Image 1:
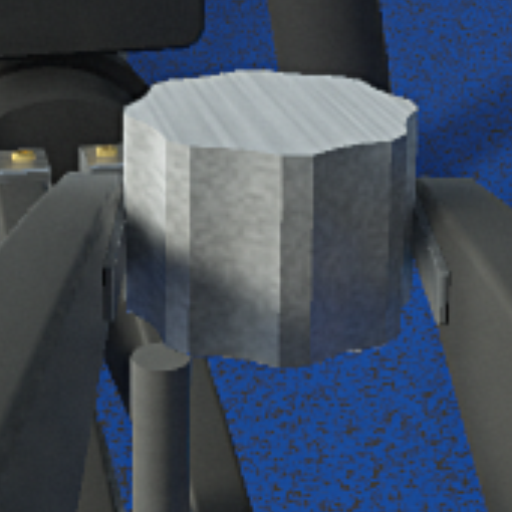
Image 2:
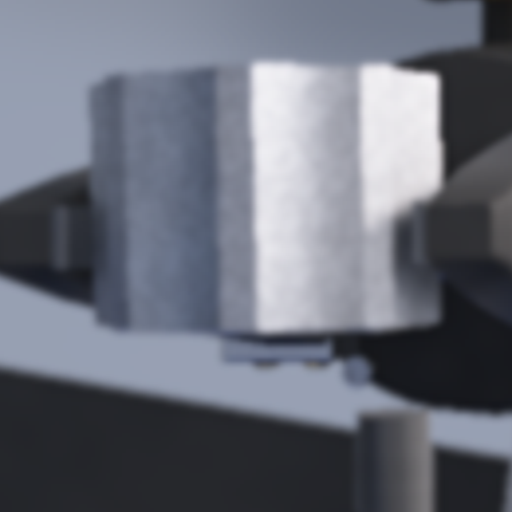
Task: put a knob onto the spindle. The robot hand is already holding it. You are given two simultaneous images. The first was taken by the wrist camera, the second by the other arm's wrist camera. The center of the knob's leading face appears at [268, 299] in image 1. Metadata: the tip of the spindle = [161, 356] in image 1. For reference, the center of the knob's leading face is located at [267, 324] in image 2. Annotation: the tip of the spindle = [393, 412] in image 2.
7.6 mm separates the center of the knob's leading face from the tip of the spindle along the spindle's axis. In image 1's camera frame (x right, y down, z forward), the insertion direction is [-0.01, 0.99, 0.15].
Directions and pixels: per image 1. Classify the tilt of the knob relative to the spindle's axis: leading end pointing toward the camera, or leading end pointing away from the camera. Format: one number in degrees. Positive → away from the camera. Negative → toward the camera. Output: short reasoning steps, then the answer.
Leading end at [268, 299]
20 mm back along its center line: [271, 119]
If it were straight, that would be at [271, 119]
The difference has a component of 0.0 px away from the camera
At about 2.85 px/mm, that's 0.0 / 2.85 = 0.0 mm
Its tail end leans asin(0.0 / 20) = 0° that way
Answer: 0
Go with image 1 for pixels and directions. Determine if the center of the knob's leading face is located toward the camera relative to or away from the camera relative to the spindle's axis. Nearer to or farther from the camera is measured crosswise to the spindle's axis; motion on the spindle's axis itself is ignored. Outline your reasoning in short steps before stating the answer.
Image 1: leading end at [268, 299], spindle at [161, 356]
Image 2: leading end at [267, 324], spindle at [393, 412]
Let g be the gap along the axis, d the offset away from image 1's camera, and s the offset to the right in image 1
s ≈ 11.6 mm
In image 1 it looks 5.6 mm out along the axis: 0.89 g + 0.46 d - 0.02 s = 5.6
In image 2 it looks 8.0 mm out along the axis: 0.99 g - 0.11 d + 0.02 s = 8.0
Solving: g = 7.6 mm, d = -2.1 mm
Answer: toward
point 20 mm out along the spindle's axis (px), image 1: [161, 181]
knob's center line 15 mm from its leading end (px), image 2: [264, 154]
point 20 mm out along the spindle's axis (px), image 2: [390, 180]
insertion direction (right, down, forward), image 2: [0.02, 1.00, 0.07]
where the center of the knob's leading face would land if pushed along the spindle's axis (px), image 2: [268, 408]
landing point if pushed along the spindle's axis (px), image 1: [267, 365]
